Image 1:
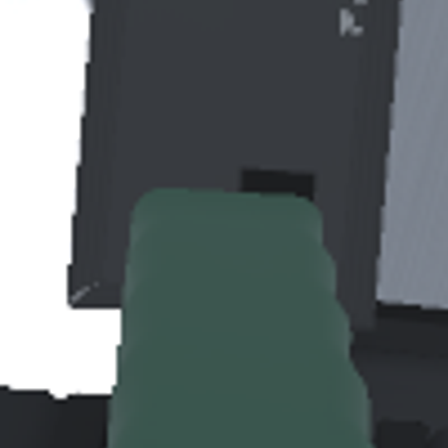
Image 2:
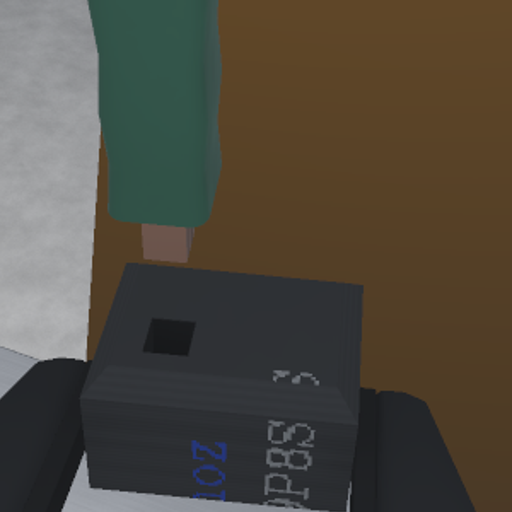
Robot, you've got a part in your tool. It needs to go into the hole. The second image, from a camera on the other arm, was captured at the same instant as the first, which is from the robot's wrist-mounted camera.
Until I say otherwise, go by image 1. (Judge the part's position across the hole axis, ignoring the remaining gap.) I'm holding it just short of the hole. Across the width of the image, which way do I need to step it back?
To the right.

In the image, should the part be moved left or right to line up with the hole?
Right

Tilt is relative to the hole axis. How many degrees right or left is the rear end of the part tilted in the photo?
4° right.
